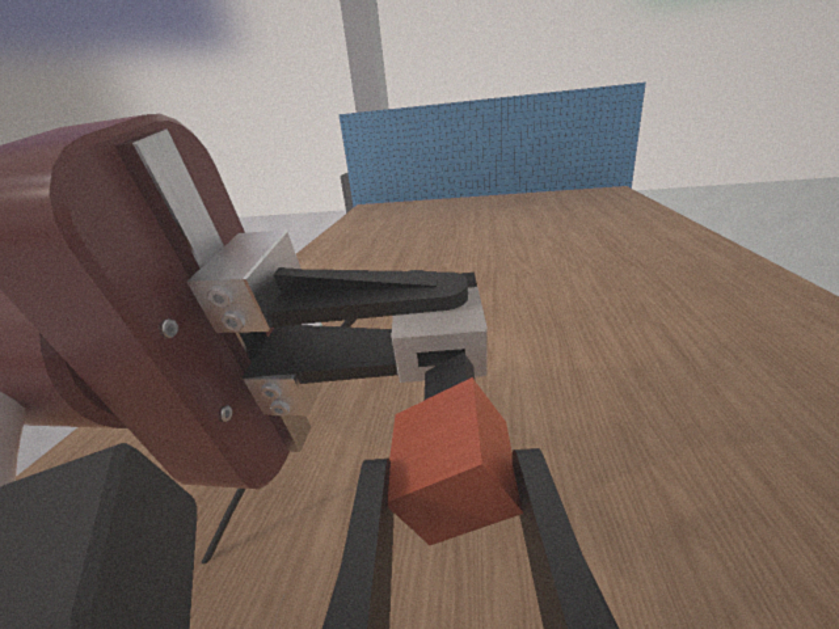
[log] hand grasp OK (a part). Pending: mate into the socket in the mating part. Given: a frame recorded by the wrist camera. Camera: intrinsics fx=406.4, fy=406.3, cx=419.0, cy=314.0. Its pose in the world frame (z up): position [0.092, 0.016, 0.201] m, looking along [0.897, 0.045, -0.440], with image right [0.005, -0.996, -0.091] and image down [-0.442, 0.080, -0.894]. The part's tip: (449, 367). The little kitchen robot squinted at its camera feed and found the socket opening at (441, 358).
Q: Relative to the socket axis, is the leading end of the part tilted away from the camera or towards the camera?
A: Away
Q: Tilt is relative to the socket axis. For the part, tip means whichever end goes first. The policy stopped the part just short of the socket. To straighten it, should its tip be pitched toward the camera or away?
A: Its tip should be pitched toward the camera.
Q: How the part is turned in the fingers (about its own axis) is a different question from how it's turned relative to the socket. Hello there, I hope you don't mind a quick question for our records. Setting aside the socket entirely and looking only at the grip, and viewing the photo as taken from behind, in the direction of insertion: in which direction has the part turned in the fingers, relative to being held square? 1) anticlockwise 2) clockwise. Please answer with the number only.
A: 1
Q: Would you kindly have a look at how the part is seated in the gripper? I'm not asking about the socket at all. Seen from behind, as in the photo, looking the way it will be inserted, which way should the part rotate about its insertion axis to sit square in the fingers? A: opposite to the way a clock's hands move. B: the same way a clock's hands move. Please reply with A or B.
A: B
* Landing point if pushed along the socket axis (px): (448, 360)
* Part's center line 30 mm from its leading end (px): (452, 462)
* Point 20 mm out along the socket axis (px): (446, 420)
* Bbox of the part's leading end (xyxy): [426, 352, 472, 382]
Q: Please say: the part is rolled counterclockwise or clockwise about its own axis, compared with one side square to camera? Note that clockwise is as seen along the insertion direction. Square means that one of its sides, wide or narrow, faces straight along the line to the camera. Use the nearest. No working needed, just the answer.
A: Counterclockwise
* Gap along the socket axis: 2.5 mm
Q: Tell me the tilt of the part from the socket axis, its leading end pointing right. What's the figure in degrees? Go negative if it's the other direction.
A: 2.4
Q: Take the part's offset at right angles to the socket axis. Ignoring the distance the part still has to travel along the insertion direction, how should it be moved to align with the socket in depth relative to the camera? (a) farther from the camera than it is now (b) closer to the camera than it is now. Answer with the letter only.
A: b
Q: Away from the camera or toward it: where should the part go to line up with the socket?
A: Toward it
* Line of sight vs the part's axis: 37.4°
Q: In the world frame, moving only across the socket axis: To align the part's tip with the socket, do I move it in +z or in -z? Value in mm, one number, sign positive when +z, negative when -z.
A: 1.1
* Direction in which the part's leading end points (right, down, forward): [0.04, -0.50, 0.86]
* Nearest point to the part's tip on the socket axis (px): (441, 364)
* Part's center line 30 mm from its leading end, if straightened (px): (459, 474)
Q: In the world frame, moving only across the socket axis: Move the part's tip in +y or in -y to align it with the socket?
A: +y
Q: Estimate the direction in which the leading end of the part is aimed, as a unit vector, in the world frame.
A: [1.00, -0.04, 0.06]
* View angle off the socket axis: 43.5°
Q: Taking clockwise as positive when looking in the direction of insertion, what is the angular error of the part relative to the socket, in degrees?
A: -28.5°
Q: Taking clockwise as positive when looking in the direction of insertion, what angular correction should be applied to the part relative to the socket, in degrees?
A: 28.5°
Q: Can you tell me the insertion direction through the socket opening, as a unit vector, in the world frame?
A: [0.98, 0.00, 0.19]
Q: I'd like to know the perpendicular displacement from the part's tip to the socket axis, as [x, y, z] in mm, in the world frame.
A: [-0.2, 1.8, 1.1]
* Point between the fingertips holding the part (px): (451, 463)
